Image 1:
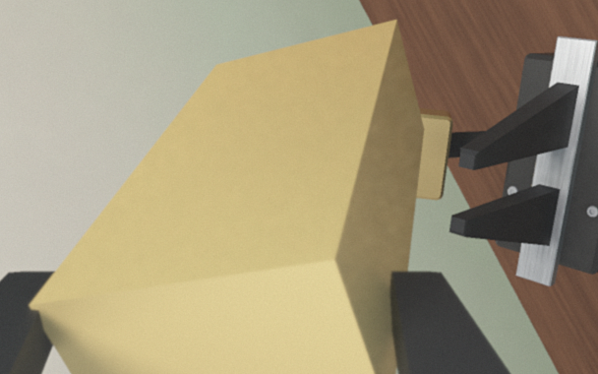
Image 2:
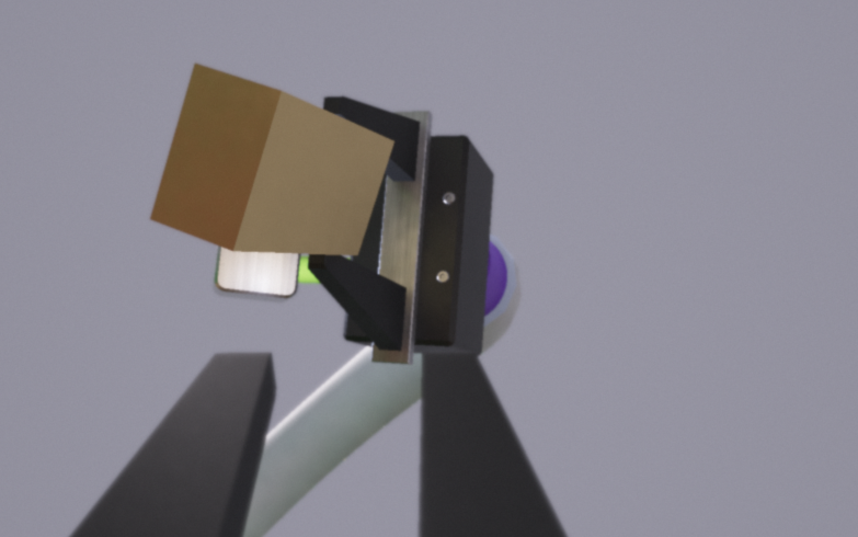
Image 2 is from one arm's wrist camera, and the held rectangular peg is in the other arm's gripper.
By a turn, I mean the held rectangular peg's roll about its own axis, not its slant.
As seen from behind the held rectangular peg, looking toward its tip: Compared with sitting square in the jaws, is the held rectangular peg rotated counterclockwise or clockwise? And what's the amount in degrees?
Counterclockwise, 18°
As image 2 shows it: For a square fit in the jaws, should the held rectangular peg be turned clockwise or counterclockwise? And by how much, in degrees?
Counterclockwise, 18°
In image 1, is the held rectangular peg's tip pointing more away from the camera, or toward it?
Away
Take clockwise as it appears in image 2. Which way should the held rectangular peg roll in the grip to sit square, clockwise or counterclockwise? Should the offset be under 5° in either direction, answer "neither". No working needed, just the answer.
Counterclockwise
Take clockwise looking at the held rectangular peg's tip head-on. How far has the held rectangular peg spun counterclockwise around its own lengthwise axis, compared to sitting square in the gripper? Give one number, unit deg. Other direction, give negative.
-18
